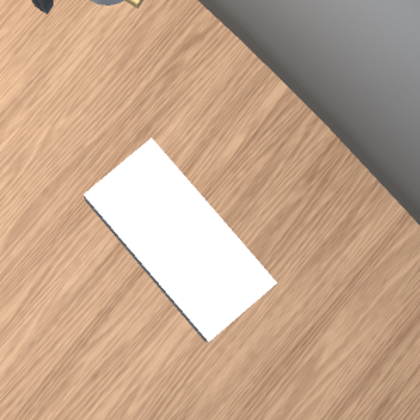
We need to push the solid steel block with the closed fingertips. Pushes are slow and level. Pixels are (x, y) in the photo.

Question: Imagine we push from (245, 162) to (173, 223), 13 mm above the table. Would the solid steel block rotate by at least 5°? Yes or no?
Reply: Yes
